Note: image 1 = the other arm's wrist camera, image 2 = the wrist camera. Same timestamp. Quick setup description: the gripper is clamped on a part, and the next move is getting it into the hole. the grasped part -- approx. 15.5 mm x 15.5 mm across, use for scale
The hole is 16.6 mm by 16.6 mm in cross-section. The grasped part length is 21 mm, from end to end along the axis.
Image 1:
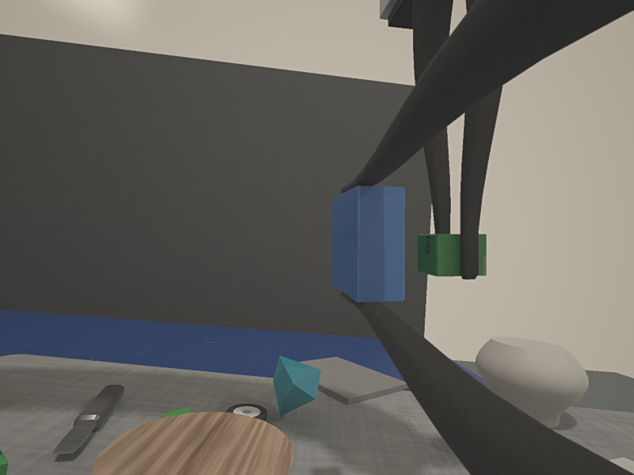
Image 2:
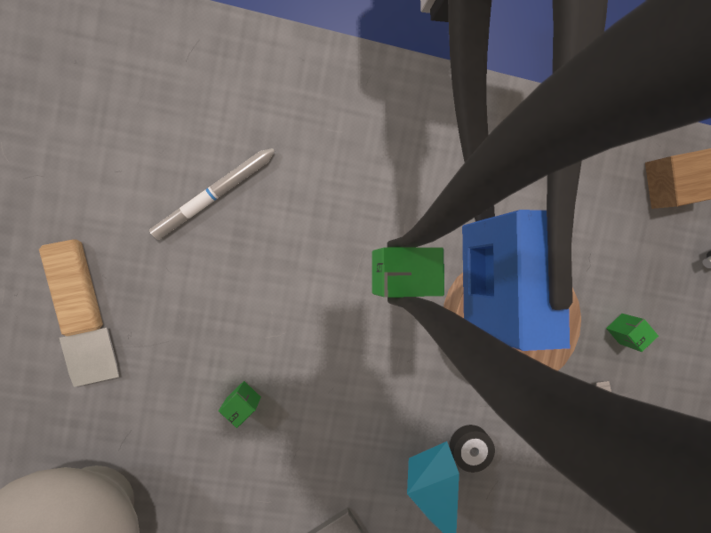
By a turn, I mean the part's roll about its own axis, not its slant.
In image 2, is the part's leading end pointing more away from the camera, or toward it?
away
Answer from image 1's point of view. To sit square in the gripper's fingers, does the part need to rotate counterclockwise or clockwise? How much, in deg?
0.0°
